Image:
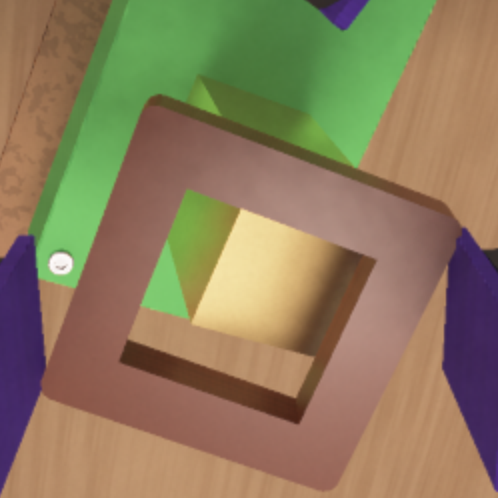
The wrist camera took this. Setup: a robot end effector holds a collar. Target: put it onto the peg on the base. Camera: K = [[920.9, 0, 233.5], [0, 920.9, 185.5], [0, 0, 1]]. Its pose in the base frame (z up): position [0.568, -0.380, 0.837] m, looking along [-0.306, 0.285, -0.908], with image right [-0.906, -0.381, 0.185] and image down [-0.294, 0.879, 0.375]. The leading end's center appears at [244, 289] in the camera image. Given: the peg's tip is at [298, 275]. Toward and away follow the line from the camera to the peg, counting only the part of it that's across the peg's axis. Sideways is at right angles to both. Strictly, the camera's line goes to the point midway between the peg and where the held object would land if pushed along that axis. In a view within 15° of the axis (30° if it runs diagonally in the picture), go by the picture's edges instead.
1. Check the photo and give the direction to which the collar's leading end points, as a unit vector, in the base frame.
[-0.20, 0.01, -0.98]

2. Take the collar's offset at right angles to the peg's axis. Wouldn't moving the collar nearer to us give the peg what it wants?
No

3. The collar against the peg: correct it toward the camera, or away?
away

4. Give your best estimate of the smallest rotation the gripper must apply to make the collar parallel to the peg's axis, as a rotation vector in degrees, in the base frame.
[0, -12, 0]

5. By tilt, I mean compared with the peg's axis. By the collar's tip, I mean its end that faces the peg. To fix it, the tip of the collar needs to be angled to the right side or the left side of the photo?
It needs to be angled to the left side.

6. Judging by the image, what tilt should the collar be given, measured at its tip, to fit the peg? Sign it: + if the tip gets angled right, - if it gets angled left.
-7.9°

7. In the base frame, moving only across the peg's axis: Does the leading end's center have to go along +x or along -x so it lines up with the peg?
-x

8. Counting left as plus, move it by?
-8.0 mm

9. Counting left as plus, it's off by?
8.0 mm

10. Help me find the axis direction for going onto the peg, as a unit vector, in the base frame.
[0.00, 0.00, -1.00]

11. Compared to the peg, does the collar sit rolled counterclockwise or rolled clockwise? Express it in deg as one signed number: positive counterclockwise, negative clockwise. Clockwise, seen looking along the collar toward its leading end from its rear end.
+0.9

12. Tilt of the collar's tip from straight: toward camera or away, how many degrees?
Away, 8.7°

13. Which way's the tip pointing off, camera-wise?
Away from the camera.

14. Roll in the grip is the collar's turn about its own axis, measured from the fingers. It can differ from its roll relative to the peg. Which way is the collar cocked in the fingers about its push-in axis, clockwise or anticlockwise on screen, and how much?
clockwise, 22.6°

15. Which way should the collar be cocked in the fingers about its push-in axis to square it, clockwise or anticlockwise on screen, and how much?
anticlockwise, 22.6°
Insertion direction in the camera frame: [-0.18, -0.38, 0.91]
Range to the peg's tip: 13.9 cm
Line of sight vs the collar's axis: 24.0°
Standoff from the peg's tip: 4.9 mm
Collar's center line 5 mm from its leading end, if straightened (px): [251, 307]
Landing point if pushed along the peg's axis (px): [238, 274]
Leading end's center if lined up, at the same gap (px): [306, 290]
